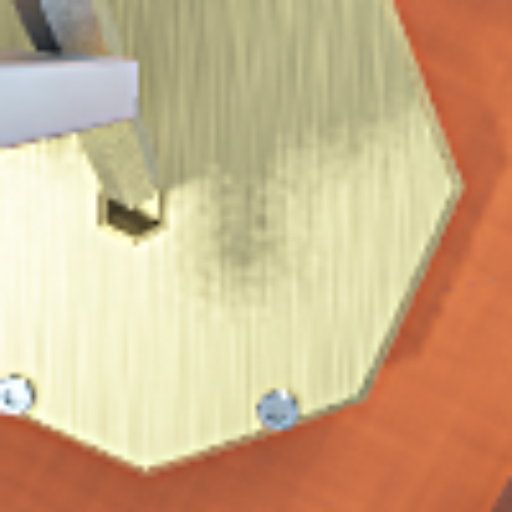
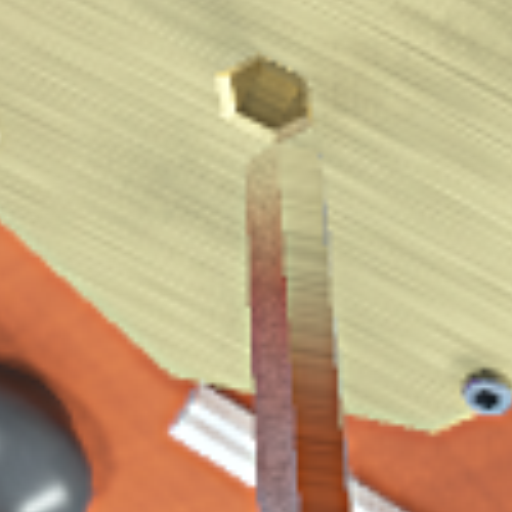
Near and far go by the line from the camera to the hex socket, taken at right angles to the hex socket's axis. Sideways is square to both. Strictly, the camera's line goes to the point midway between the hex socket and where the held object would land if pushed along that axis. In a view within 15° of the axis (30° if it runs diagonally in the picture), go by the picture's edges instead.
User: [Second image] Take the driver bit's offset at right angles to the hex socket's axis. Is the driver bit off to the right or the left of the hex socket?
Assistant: It's off to the right.

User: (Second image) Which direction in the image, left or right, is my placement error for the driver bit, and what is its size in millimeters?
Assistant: Right, 5.4 mm

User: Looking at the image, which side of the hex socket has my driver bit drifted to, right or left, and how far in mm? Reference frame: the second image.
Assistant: Right, 5.4 mm

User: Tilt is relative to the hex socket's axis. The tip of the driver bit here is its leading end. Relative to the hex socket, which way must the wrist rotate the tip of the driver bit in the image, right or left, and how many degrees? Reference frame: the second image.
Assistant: Right, 22 degrees
